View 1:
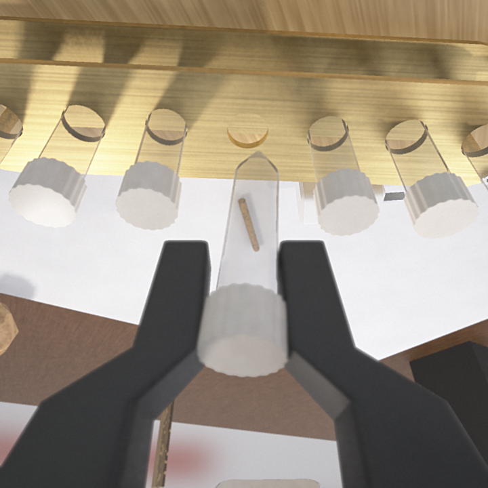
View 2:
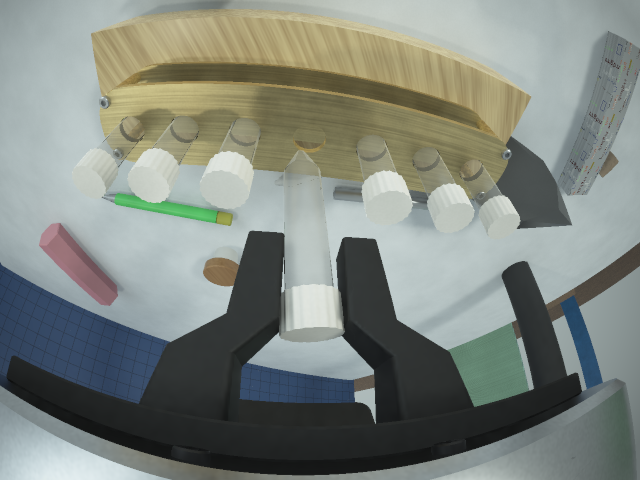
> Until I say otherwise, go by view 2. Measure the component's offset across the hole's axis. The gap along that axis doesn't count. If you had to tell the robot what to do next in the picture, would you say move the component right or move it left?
I'd say move it right.

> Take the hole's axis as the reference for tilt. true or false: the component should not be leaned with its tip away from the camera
false

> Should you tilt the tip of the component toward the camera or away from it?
away

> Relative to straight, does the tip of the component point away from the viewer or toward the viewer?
toward

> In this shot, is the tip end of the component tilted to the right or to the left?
It's tilted to the left.

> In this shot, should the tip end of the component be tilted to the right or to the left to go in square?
It should be tilted to the right.

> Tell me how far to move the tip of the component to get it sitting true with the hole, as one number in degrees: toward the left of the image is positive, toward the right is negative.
-4°
